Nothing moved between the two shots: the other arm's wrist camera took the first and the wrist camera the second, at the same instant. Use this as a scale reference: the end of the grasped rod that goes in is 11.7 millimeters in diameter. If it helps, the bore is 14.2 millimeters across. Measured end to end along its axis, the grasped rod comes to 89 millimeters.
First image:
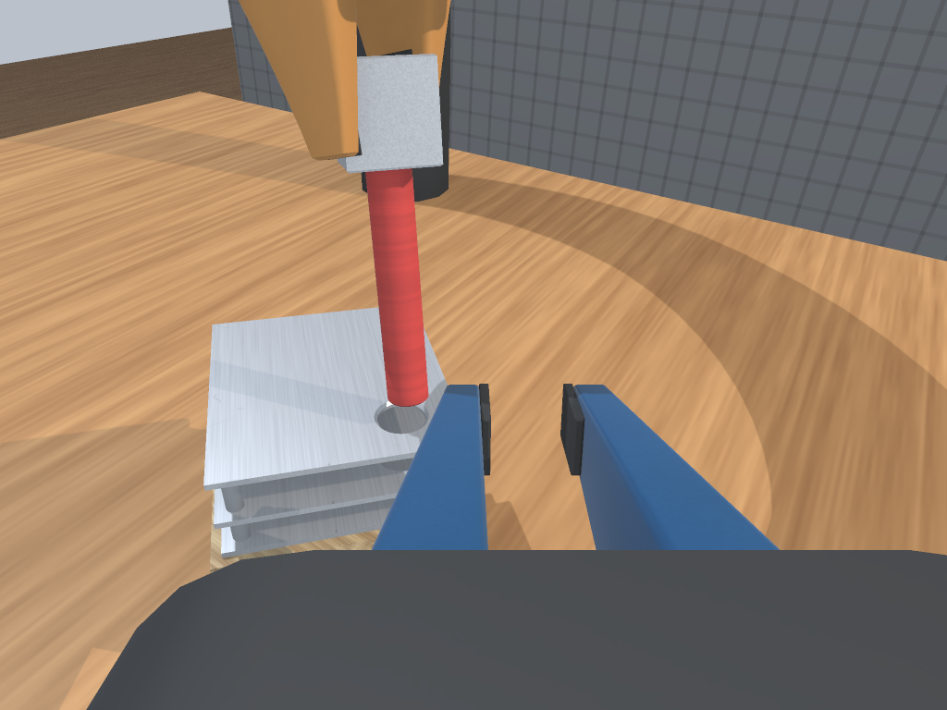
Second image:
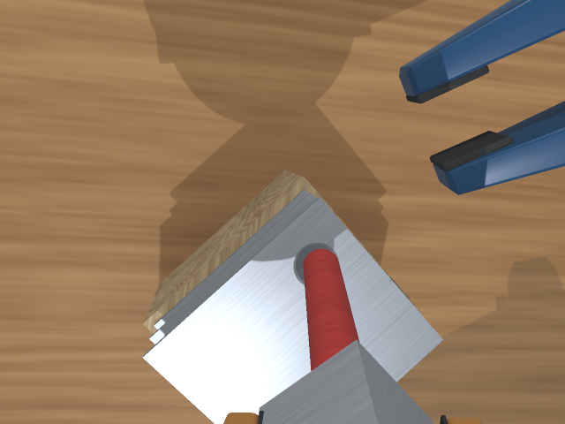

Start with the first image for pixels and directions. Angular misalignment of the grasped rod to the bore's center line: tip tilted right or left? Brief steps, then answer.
Tip at (408, 398)
50 mm back along its center line: (393, 223)
If it were straight, that would be at (405, 236)
The difference has a component of 12.4 px left
At about 4.02 px/mm, that's 12.4 / 4.02 = 3.1 mm
Its back end leans asin(3.1 / 50) = 4° that way, so its tip points right
Answer: Right
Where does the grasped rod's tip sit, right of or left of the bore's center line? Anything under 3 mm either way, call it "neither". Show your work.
Tip at (408, 398), bore at (401, 415)
Gap along the axis ≈ 7.2 mm
Pushed straight in, it lands at (408, 418)
Its miss has a component of 7.0 px right
Scale that way ≈ 3.44 px/mm
Offset = 7.0 / 3.44 = 2.0 mm
Answer: neither
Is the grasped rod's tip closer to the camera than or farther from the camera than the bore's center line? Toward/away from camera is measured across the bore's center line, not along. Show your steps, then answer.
The first image: tip at (408, 398), bore at (401, 415)
The second image: tip at (321, 264), bore at (316, 265)
Let g be the gap along the axis, d the offset away from the first image's camera, and s the offset to the right in the first image
s ≈ 2.0 mm
In the first image it looks 4.8 mm out along the axis: 0.77 g + 0.63 d = 4.8
In the second image it looks 1.4 mm across the axis (right is positive): -0.99 d + 0.13 s = 1.4
Solving: g = 7.2 mm, d = -1.2 mm
Answer: Closer
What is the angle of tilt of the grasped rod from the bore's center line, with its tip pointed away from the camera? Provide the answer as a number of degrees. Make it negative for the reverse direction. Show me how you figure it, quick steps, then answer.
If it were straight, the grasped rod would be seen about 52° from end-on
It's seen about 64° from end-on
Its back end leans 64 - 52 = 12° farther from the camera, so its tip points closer to the camera
Answer: -12
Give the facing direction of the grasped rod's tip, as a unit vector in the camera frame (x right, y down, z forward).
[0.04, 0.92, 0.39]
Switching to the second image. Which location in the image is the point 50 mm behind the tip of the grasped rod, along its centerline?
(337, 362)
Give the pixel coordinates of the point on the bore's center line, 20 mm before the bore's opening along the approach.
(331, 283)
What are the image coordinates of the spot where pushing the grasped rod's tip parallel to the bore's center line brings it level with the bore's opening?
(316, 258)
